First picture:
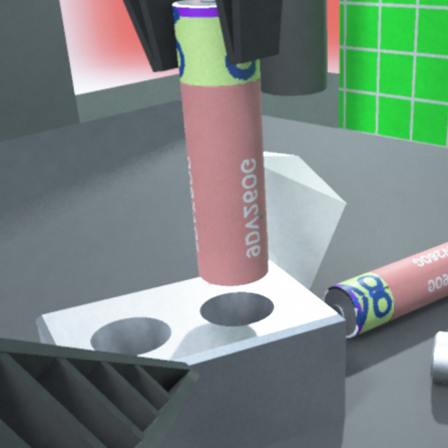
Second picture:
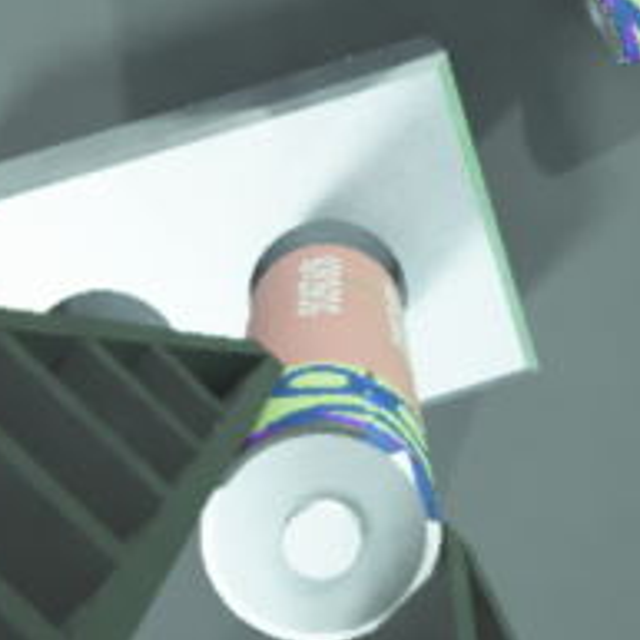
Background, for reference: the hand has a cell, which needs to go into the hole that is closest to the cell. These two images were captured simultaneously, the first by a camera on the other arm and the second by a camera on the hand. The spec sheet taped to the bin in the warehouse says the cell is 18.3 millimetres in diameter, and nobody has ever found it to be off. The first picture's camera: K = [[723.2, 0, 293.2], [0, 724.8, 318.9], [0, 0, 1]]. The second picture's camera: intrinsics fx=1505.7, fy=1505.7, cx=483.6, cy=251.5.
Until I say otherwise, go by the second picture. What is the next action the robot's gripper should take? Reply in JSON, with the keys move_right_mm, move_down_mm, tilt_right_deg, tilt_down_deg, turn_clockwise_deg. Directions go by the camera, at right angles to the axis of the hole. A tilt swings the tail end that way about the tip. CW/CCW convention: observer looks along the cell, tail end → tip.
{"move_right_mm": 0.1, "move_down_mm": 0.1, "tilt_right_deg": 0, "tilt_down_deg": 0, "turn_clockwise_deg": 0}
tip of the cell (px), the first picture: (234, 272)
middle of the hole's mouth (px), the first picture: (237, 308)
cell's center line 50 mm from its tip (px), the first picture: (219, 72)
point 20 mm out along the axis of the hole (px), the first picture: (232, 238)
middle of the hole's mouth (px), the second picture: (327, 297)
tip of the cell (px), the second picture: (326, 318)
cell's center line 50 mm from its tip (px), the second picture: (323, 467)
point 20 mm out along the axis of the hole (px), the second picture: (326, 341)
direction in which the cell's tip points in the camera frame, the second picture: [-0.10, -0.21, 0.97]
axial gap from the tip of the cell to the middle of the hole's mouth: 11 mm
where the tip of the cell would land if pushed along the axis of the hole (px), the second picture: (327, 297)
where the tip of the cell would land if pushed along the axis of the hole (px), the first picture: (236, 308)
